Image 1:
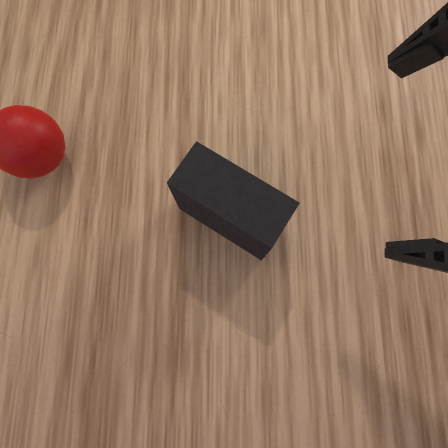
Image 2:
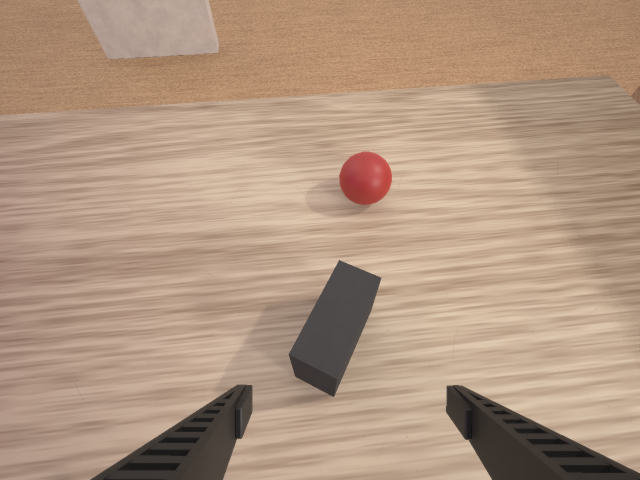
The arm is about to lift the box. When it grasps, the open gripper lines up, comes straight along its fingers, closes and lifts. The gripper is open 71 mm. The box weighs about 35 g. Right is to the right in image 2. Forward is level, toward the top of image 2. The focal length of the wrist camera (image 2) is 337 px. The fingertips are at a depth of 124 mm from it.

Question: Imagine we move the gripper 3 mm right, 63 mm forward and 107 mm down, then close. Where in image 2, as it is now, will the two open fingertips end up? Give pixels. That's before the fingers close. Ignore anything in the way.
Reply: (290, 329) and (387, 329)

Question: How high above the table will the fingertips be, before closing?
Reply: 24 mm

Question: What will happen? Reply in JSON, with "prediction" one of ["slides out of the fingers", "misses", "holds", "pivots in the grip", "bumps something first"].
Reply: {"prediction": "holds"}

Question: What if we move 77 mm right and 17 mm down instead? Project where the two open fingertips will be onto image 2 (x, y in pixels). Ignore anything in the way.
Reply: (447, 405) and (621, 405)

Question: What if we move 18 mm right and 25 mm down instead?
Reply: (305, 407) and (471, 408)

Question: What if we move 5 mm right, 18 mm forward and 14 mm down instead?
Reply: (275, 358) and (439, 358)

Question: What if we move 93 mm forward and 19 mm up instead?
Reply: (267, 178) and (416, 178)
